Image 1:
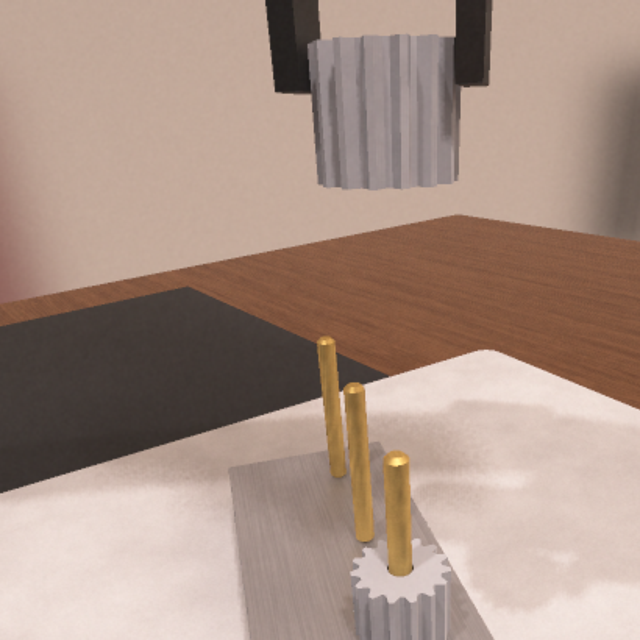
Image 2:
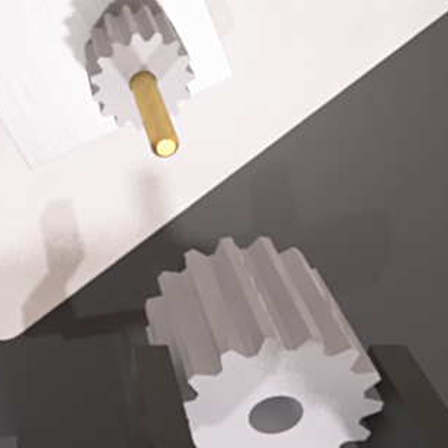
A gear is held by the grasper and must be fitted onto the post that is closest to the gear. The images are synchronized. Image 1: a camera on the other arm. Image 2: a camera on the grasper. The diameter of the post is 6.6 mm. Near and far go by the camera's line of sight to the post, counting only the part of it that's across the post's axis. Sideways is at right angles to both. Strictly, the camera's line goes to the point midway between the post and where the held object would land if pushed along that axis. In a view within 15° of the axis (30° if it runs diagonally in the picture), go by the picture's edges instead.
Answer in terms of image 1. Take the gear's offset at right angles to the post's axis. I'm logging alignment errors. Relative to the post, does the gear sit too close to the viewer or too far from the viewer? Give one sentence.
It sits too far from the viewer.
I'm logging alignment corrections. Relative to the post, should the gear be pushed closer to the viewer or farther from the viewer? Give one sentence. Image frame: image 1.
It should be pushed closer to the viewer.
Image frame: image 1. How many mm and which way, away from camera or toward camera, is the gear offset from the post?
3.1 mm away from the camera.
